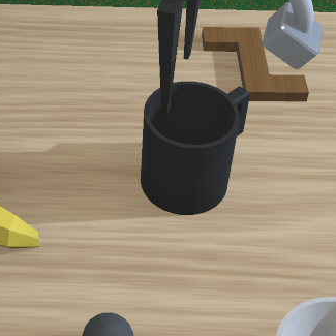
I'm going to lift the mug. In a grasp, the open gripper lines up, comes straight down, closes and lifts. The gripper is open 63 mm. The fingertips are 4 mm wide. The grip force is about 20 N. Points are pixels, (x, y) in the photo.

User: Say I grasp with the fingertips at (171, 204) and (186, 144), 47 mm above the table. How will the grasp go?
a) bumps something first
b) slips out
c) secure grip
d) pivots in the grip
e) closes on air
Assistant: c
